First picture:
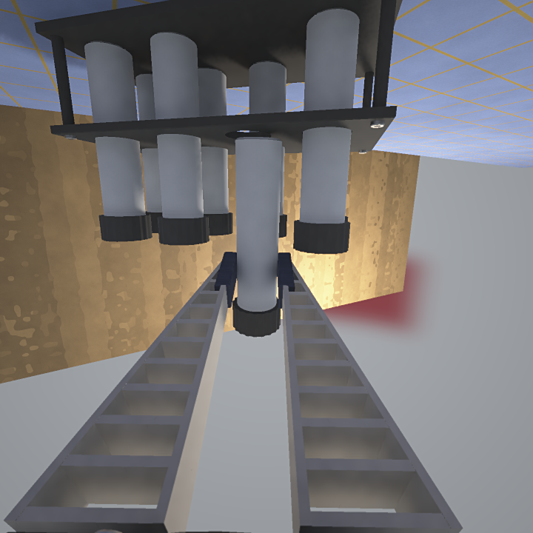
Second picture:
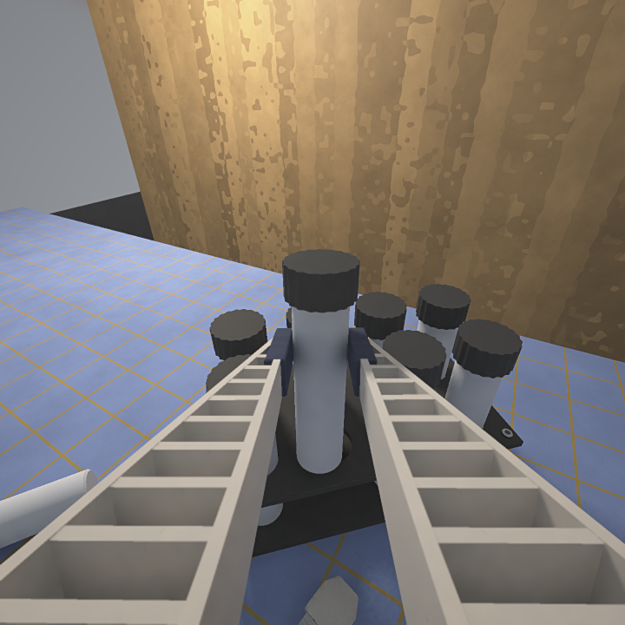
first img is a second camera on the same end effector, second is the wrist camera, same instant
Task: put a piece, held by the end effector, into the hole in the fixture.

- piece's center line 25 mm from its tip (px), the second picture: [319, 415]
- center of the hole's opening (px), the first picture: [248, 135]
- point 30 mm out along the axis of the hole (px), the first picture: [248, 199]
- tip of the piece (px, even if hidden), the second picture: [319, 454]
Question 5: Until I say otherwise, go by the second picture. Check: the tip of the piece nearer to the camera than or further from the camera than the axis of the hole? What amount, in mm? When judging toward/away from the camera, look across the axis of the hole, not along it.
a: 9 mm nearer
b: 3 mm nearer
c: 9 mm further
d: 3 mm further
a
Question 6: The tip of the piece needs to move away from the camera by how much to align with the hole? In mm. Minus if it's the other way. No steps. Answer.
+9
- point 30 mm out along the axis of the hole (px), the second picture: [330, 400]
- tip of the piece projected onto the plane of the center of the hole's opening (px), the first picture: [258, 132]
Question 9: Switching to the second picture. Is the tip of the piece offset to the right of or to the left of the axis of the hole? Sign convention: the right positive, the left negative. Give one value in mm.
-5
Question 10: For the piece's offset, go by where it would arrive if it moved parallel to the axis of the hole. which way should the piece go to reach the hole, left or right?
right
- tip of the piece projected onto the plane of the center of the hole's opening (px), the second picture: [319, 458]
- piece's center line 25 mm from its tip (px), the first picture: [258, 195]
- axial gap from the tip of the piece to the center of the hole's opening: 3 mm
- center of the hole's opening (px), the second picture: [330, 442]
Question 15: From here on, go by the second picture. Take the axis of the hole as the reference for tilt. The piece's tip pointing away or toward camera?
toward
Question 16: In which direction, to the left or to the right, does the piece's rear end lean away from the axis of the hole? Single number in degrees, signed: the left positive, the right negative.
-1
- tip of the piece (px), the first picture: [258, 138]
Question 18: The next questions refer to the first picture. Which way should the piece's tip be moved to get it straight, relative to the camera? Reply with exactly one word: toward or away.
away
